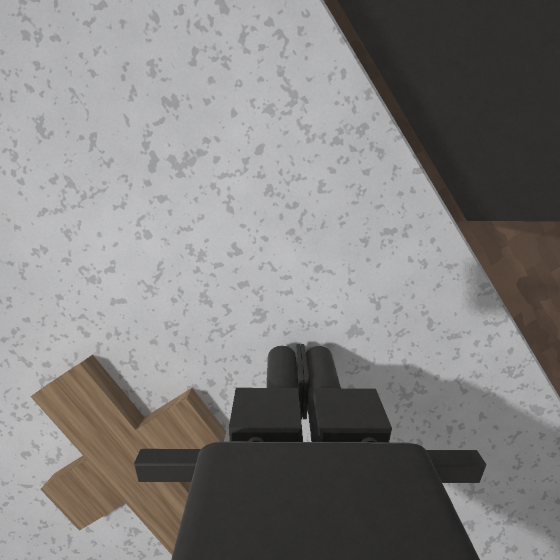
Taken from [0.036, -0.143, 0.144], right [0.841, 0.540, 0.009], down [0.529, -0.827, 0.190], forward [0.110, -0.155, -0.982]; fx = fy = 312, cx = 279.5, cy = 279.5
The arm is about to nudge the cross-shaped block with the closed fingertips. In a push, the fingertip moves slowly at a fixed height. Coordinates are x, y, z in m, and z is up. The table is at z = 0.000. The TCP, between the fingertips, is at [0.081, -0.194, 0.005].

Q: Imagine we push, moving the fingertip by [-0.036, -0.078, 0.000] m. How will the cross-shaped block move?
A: It slides along with almost no turn.

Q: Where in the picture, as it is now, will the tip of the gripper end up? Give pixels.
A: [154, 449]

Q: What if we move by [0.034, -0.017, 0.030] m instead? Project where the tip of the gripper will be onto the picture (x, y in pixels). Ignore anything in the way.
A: [352, 471]
